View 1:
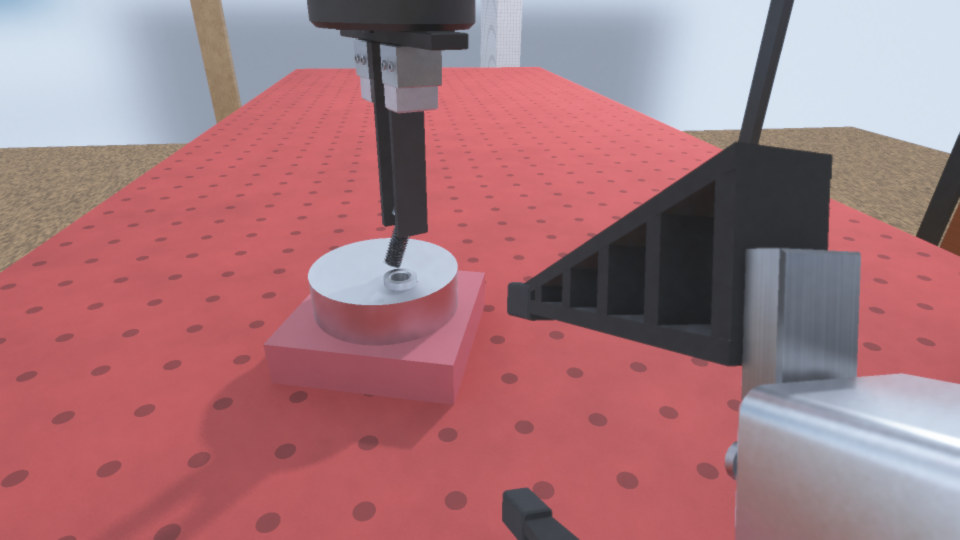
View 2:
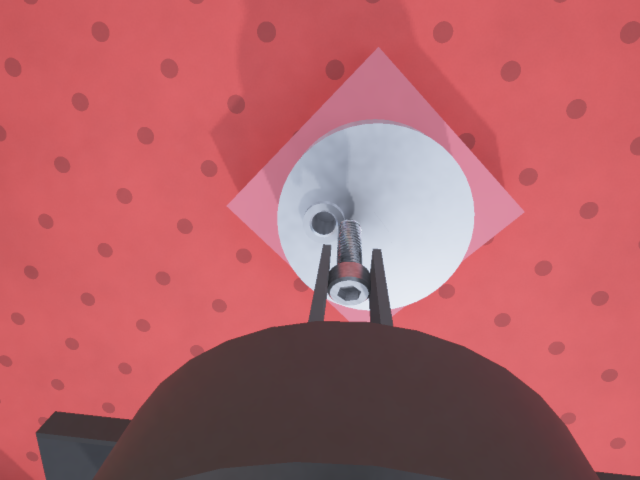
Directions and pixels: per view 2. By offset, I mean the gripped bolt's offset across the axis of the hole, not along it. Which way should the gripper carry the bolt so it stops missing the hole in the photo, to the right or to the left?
It should carry it to the left.
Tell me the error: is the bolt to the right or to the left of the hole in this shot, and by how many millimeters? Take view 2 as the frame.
To the right, 11.0 millimeters
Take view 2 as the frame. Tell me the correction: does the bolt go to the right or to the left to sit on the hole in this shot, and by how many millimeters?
To the left, 11.0 millimeters
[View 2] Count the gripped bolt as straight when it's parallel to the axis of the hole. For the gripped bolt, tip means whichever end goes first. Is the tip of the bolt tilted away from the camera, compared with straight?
No
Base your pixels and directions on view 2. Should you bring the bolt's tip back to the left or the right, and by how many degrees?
The right, 3°
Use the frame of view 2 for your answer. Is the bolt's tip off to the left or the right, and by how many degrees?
The left, 3°
